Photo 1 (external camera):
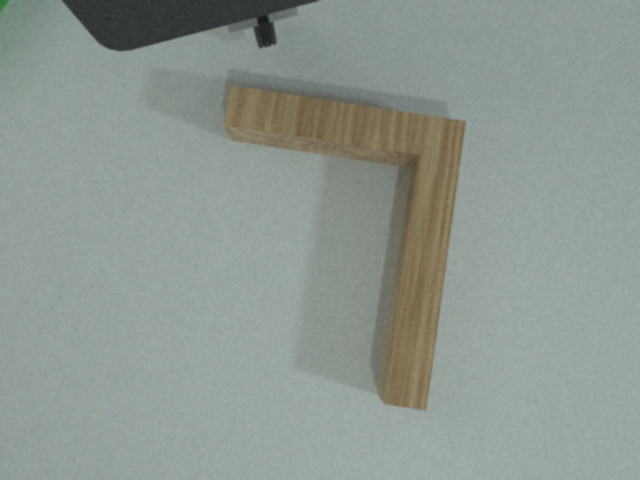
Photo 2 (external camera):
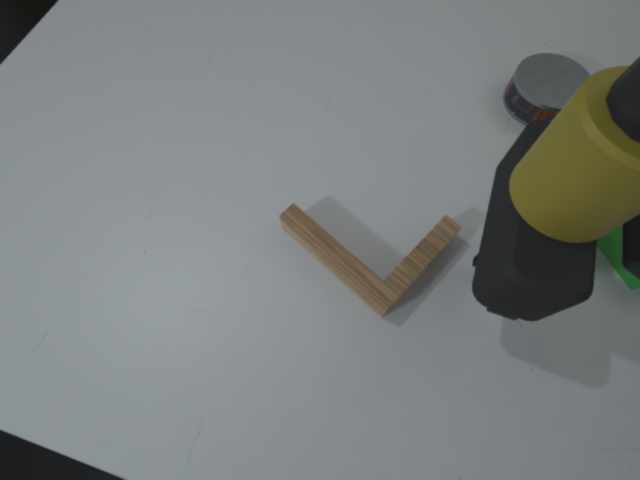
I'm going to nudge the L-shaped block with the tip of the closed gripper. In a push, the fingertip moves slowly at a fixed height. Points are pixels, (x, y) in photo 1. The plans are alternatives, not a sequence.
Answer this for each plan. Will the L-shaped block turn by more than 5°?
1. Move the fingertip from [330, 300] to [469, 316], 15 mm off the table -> Yes
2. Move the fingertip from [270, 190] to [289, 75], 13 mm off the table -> Yes
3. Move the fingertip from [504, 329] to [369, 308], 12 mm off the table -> Yes
